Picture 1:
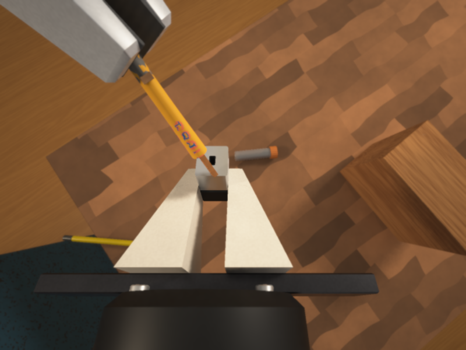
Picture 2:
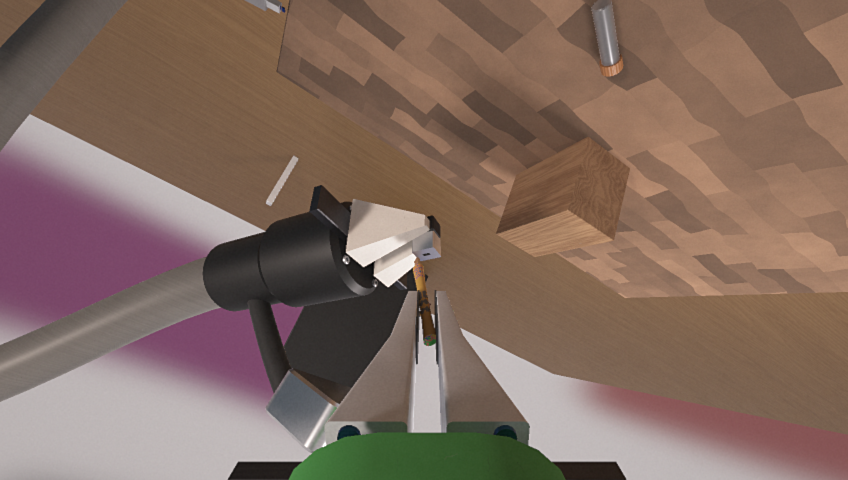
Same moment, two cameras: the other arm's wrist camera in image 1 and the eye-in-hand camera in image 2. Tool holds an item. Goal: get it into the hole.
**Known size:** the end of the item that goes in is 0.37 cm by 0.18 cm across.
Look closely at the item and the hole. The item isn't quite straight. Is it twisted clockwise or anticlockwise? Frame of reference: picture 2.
anticlockwise
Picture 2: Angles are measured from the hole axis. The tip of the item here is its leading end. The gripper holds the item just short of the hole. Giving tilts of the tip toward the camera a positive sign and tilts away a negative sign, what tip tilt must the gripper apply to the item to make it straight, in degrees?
+32°
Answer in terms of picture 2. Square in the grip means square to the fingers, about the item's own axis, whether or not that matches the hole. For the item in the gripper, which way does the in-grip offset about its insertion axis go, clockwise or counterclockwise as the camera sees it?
clockwise
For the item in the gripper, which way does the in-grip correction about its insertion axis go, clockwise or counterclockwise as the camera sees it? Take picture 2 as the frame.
counterclockwise
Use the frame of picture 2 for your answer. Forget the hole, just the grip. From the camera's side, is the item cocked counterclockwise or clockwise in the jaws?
clockwise
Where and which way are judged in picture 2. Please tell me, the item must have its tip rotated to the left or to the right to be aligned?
To the right.
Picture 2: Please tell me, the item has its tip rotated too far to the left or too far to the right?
Too far to the left.
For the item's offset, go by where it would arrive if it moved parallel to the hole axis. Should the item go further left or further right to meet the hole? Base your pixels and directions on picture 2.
right
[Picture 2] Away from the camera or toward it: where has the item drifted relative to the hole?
Away from it
